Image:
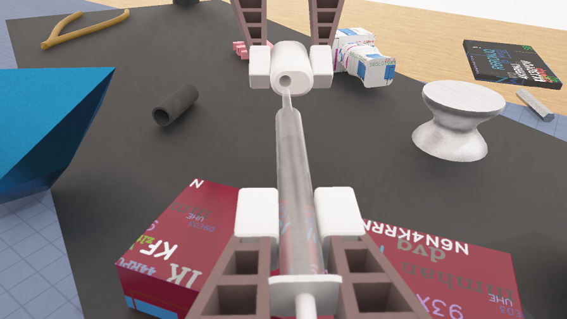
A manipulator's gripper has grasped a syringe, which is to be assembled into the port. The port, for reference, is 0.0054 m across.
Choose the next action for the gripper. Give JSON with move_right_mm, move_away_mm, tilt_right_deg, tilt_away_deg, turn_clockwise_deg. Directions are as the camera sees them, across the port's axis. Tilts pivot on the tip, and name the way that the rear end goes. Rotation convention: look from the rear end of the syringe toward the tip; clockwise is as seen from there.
{"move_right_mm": 0.1, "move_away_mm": 0.1, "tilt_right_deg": 0, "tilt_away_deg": 0, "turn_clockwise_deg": 0}

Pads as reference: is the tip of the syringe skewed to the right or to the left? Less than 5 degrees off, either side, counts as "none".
none

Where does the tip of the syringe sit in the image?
(285, 91)

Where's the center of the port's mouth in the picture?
(285, 81)

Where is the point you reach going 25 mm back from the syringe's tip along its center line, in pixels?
(288, 119)

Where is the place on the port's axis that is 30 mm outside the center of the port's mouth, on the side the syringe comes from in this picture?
(287, 111)

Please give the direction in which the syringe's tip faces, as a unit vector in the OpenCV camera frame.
[-0.03, -0.54, 0.84]

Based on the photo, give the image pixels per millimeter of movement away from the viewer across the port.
2.2

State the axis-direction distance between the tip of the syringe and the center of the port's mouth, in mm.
11.7

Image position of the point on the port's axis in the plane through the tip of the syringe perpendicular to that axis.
(286, 91)

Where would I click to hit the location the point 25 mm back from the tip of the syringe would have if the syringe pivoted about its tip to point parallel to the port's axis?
(288, 119)

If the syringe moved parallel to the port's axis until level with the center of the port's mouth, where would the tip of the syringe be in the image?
(284, 81)

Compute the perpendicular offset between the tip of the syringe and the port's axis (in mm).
0.1
